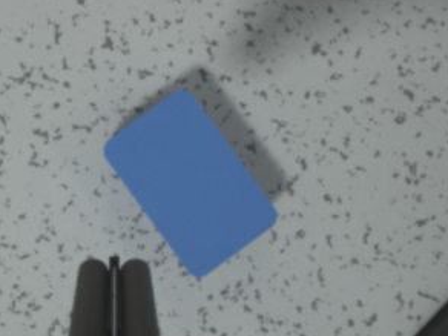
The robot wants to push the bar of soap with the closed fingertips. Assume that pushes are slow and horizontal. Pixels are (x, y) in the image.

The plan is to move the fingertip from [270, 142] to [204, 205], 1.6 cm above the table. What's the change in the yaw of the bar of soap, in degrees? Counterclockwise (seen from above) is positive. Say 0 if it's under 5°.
-36
